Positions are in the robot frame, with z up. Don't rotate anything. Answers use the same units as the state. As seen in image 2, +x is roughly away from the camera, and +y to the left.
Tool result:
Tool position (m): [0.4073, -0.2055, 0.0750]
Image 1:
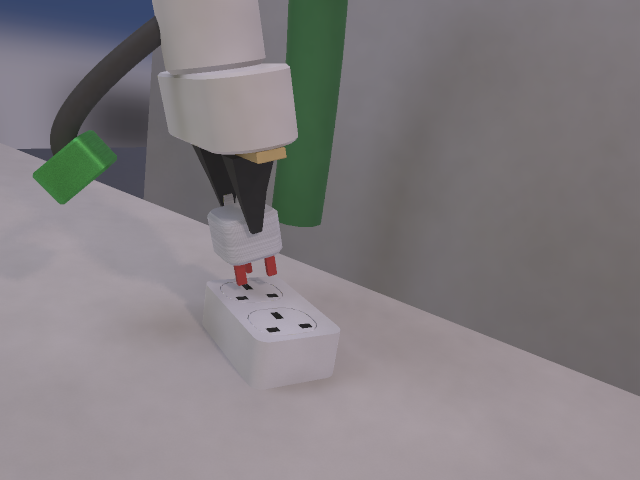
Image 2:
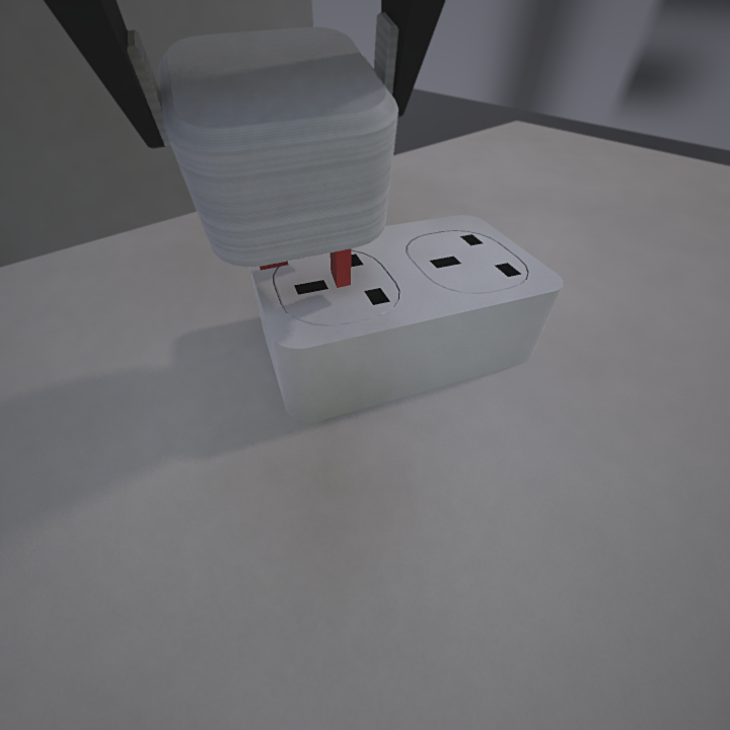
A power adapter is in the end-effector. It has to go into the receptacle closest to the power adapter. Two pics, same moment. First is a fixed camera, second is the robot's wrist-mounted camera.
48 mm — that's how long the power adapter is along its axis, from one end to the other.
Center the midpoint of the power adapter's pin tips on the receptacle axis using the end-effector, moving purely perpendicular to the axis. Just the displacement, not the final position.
[0.0003, -0.0102, 0.0000]
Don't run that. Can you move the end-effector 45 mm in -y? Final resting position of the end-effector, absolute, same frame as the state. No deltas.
[0.4073, -0.2505, 0.0750]
